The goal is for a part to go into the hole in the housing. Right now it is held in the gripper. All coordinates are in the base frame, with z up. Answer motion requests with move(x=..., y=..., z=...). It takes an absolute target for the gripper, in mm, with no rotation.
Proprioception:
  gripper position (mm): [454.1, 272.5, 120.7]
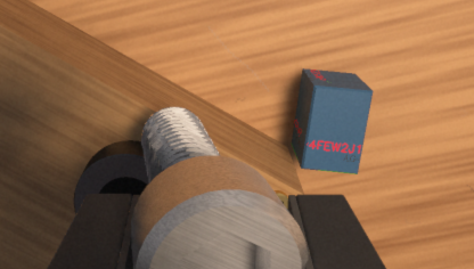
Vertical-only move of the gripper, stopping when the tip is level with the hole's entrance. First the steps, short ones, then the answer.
Now at [454.1, 272.5, 120.7]
Move by [0.0, 0.0, -1.6]
x: 454.1 + 0.0 = 454.1
y: 272.5 + 0.0 = 272.5
z: 120.7 - 1.6 = 119.1
Answer: move(x=454.1, y=272.5, z=119.1)
